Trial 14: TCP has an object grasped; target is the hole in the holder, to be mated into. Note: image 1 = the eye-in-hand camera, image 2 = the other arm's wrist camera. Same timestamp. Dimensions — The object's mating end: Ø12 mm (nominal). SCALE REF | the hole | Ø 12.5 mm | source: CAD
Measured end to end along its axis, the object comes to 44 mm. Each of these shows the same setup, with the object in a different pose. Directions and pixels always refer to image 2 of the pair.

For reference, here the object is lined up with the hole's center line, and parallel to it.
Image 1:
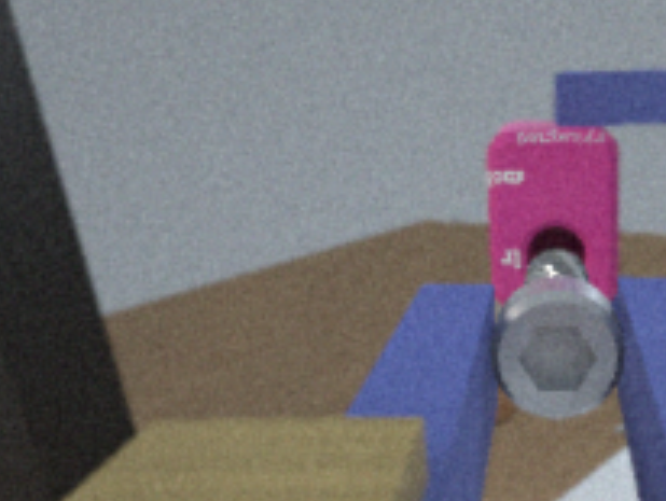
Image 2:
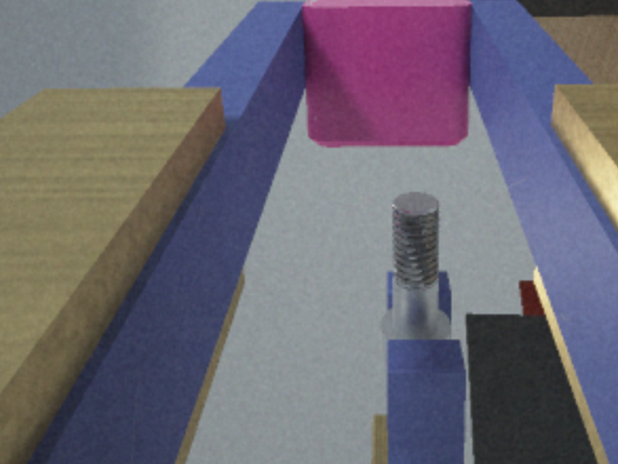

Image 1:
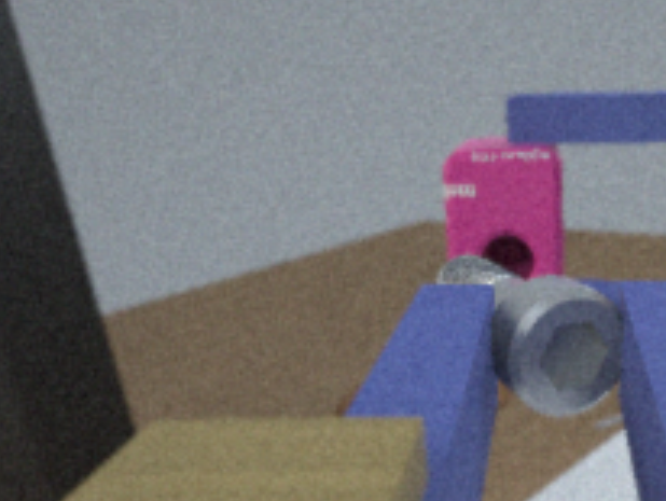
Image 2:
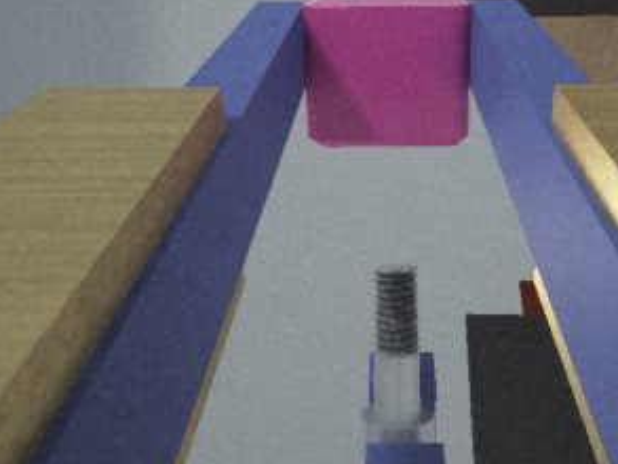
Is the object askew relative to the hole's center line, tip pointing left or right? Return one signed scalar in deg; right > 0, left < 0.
-0.9

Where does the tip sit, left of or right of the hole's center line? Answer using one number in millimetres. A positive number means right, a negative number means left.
-5.3

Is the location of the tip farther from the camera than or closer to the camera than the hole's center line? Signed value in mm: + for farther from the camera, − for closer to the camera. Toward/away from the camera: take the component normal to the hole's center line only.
+5.1

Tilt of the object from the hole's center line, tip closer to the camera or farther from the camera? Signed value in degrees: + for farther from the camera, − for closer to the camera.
+25.0
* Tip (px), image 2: x=395, y=266
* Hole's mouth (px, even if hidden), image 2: x=416, y=130
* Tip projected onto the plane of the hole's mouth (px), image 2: x=394, y=123

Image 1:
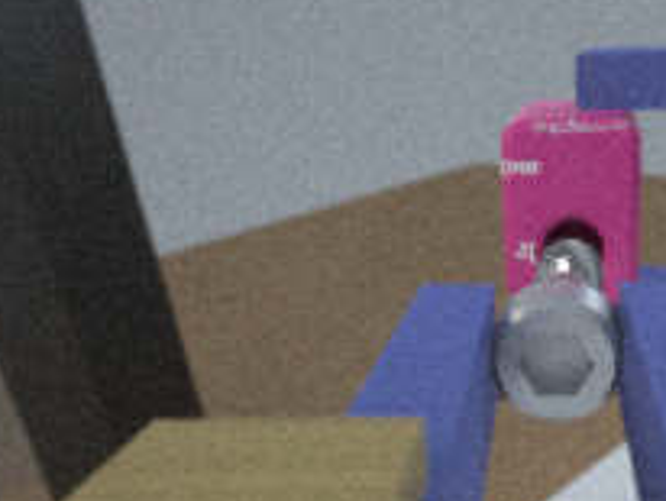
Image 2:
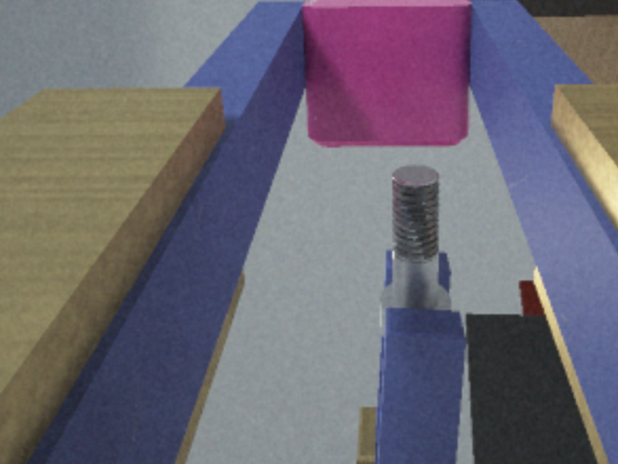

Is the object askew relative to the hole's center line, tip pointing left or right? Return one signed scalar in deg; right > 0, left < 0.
0.0

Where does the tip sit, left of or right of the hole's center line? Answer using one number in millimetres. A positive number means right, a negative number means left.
-0.1

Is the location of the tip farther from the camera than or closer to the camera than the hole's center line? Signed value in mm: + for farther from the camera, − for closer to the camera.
0.0

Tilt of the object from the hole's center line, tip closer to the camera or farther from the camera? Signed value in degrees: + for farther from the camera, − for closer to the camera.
-0.1
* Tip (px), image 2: x=415, y=173
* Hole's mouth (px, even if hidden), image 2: x=416, y=130
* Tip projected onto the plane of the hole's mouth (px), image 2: x=415, y=130

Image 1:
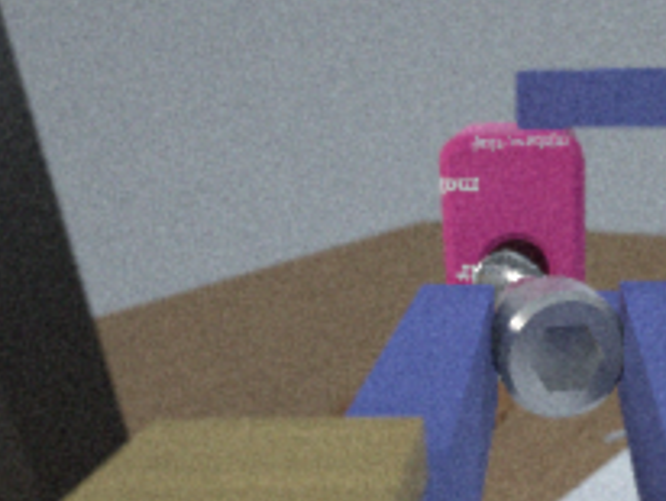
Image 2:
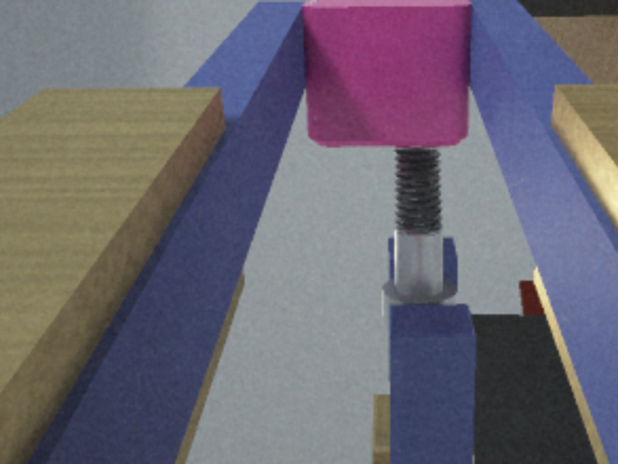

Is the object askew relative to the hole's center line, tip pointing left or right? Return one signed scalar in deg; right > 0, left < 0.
-1.1

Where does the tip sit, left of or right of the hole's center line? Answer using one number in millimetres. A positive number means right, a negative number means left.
+0.3

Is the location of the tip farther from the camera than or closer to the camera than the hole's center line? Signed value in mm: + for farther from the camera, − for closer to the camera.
+2.1

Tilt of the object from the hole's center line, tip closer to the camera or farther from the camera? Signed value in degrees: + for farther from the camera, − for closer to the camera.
+14.1
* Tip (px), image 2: x=417, y=144
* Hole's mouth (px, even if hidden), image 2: x=416, y=130
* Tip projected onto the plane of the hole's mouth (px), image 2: x=417, y=127

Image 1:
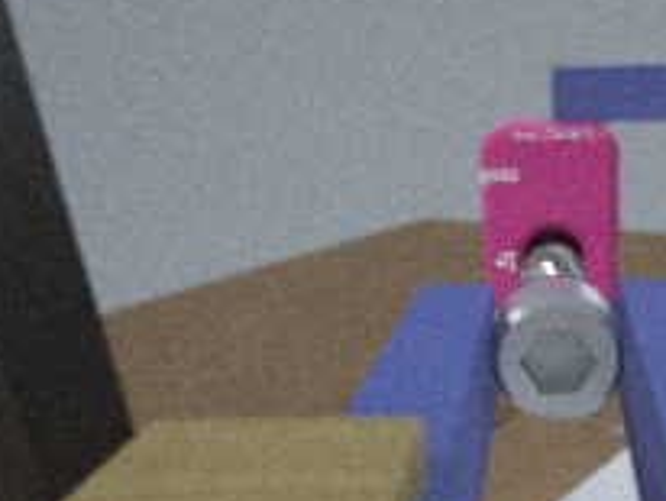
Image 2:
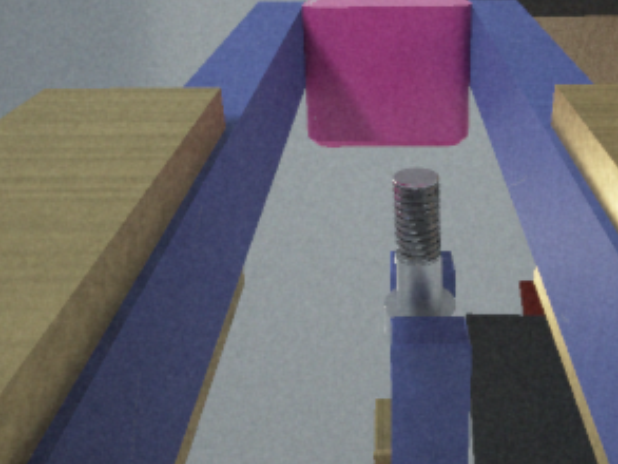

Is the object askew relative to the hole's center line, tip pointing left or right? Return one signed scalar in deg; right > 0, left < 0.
-1.8

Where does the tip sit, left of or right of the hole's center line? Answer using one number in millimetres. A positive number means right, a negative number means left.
0.0

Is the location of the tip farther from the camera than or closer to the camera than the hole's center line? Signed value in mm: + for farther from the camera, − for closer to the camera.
+0.1

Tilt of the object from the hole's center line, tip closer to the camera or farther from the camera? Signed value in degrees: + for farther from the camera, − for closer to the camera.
+0.9
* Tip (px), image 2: x=416, y=176
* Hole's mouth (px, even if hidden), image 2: x=416, y=130
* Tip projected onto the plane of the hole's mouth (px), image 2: x=416, y=130
